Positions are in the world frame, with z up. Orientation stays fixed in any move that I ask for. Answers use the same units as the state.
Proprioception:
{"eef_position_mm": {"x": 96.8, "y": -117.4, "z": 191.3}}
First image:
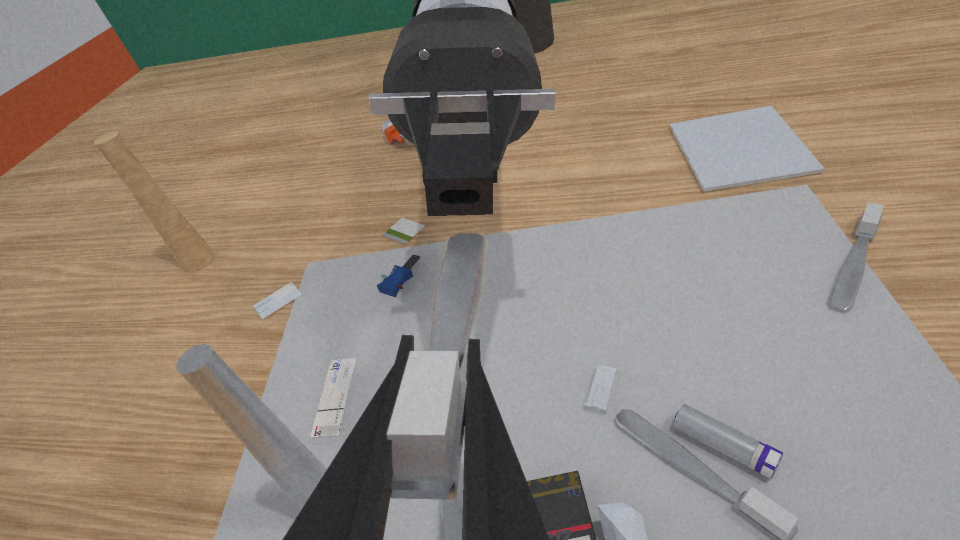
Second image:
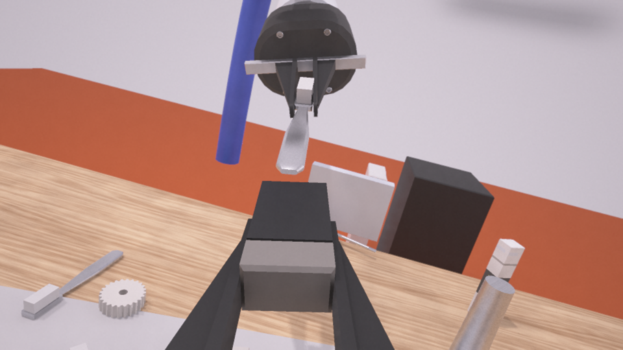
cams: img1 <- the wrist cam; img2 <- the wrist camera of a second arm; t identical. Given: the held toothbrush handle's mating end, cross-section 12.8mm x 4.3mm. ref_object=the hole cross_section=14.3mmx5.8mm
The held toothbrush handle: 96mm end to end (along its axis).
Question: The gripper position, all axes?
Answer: {"x": 96.8, "y": -117.4, "z": 191.3}
